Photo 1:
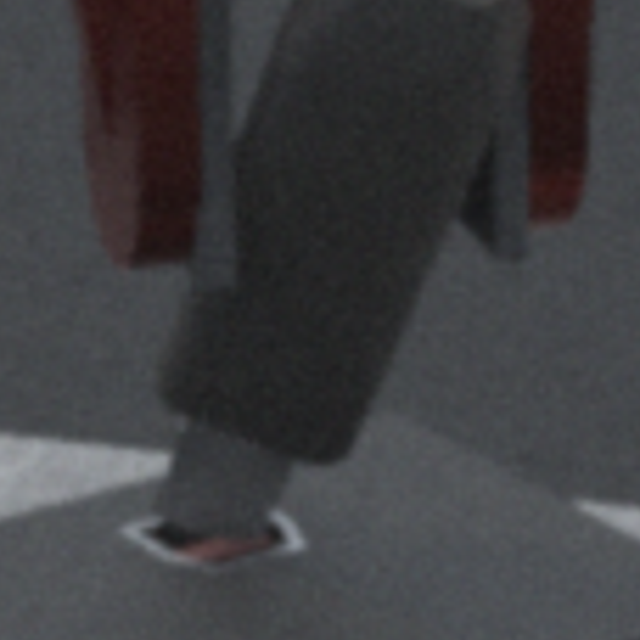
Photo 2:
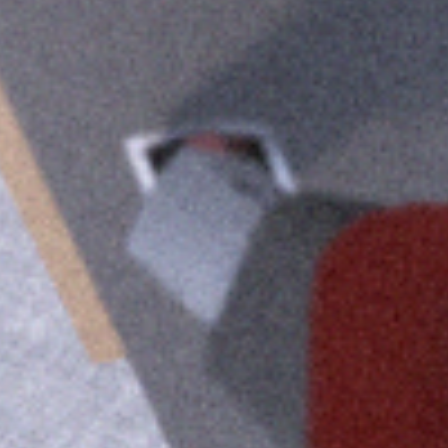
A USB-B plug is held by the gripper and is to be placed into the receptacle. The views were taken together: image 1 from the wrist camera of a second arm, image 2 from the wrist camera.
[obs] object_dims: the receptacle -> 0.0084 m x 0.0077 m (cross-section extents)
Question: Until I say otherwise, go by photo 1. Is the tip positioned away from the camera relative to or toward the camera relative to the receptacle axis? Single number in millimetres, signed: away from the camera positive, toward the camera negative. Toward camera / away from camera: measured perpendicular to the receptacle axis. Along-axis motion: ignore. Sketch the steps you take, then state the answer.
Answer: Photo 1: tip at x=217, y=491, receptacle at x=220, y=535
Photo 2: tip at x=194, y=203, receptacle at x=216, y=182
Let g be the gap along the axis, d the offset away from photo 1's camera, and s the offset to the right in photo 1
s ≈ -0.1 mm
In photo 1 it looks 2.8 mm out along the axis: 0.91 g + 0.4 d = 2.8
In photo 2 it looks -1.4 mm across the axis (right is positive): -0.97 d + 0.25 s = -1.4
Solving: g = 2.5 mm, d = 1.4 mm
Answer: 1.4
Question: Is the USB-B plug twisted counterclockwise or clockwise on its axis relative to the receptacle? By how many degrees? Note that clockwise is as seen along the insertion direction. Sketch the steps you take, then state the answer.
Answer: Across its tip, its midline runs from x=164, y=470 to x=270, y=511
Matched to the receptacle, that would run from x=190, y=447 to x=245, y=535
So it's rolled about 44° counterclockwise
Answer: counterclockwise, 44°
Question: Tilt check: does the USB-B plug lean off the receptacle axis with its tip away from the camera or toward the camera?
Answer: away
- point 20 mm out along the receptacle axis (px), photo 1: x=214, y=241
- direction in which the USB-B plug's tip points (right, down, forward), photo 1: [-0.20, 0.70, 0.69]
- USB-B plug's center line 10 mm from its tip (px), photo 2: x=280, y=276
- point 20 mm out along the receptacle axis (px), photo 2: x=211, y=396
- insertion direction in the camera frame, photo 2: [0.02, -0.66, 0.75]
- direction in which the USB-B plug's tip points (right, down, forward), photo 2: [-0.53, -0.48, 0.70]
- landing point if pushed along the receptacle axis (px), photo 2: x=195, y=179
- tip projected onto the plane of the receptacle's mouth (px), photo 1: x=218, y=526
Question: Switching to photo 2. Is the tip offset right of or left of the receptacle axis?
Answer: left
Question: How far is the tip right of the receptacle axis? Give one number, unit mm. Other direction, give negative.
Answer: -1.4
